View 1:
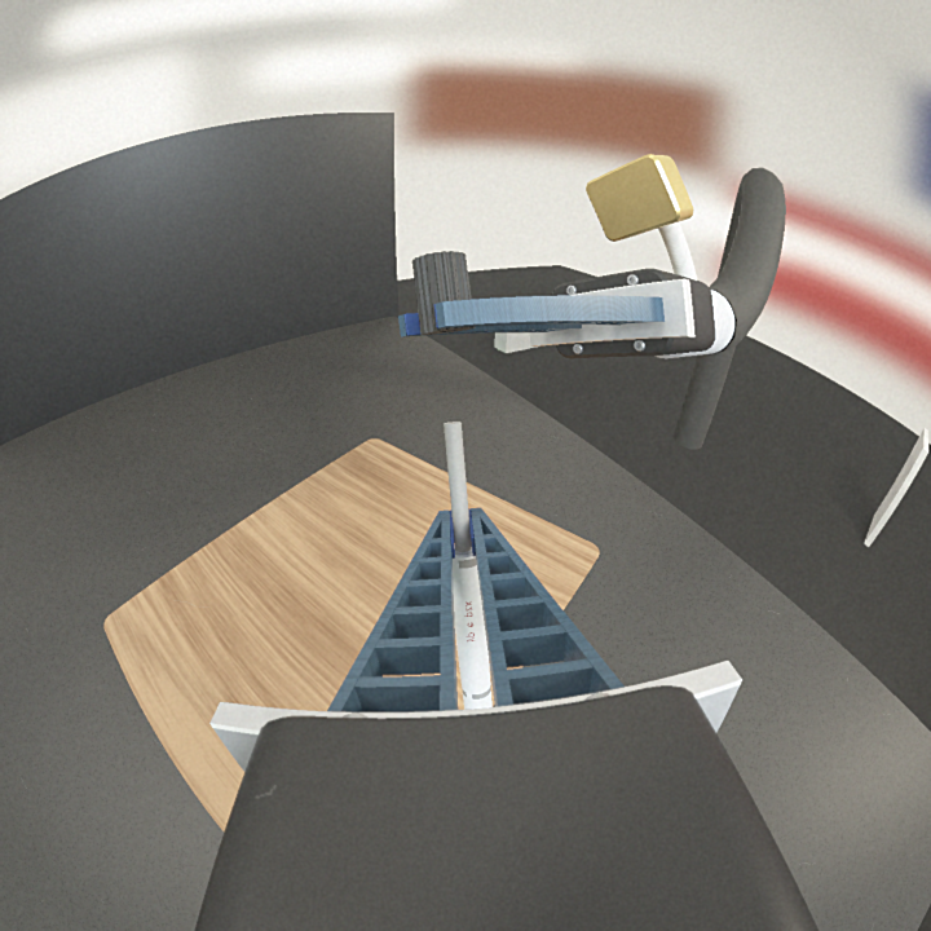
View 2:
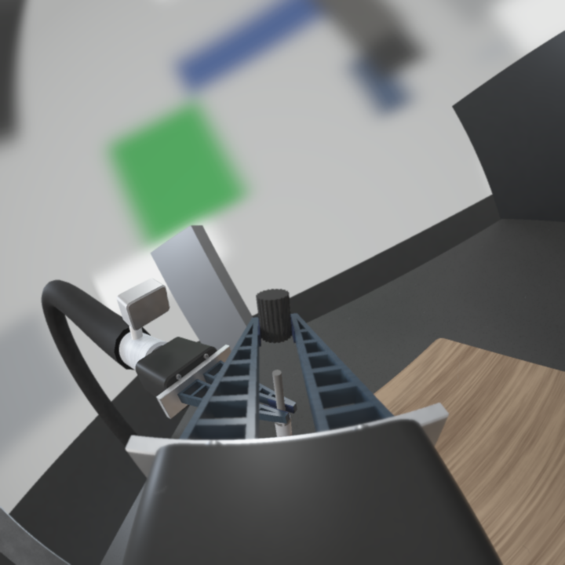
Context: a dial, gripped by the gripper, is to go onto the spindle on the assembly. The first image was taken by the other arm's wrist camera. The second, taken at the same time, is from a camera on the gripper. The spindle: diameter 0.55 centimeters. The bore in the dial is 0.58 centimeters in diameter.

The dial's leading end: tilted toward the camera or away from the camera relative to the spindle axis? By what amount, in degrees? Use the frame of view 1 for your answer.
2° away
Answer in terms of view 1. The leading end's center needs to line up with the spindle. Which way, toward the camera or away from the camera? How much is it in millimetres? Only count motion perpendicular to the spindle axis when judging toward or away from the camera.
3 mm toward
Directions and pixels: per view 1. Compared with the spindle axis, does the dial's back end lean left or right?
left
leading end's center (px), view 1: (447, 331)
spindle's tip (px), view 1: (452, 422)
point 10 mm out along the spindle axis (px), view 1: (449, 390)
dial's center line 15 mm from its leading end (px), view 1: (442, 284)
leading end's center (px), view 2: (276, 335)
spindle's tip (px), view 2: (276, 372)
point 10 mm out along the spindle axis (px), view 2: (275, 359)
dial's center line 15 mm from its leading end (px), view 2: (274, 310)
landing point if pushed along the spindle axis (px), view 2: (280, 375)
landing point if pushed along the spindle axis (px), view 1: (455, 421)
